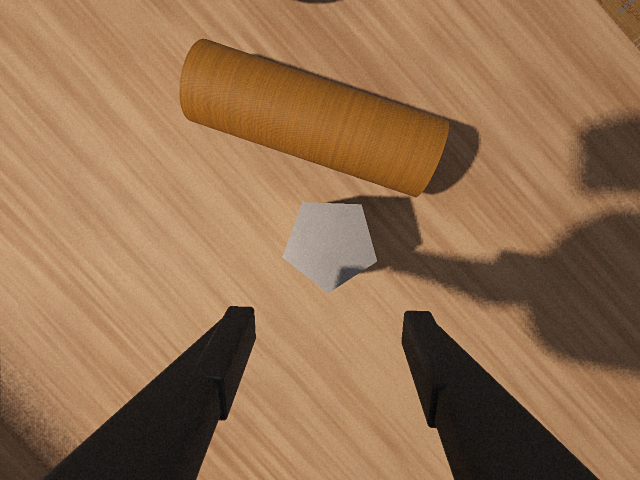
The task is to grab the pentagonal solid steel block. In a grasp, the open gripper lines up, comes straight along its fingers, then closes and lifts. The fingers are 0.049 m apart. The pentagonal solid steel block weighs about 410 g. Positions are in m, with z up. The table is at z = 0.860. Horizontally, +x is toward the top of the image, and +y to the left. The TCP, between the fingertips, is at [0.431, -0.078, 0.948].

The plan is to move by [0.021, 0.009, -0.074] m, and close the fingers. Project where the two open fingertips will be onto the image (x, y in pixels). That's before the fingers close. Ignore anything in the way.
[268, 245] and [357, 247]

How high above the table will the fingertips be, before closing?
0.014 m

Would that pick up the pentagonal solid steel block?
No.

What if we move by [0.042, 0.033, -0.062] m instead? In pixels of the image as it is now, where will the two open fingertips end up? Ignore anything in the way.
[216, 205] and [312, 207]

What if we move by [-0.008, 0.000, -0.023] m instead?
[268, 325] and [389, 328]
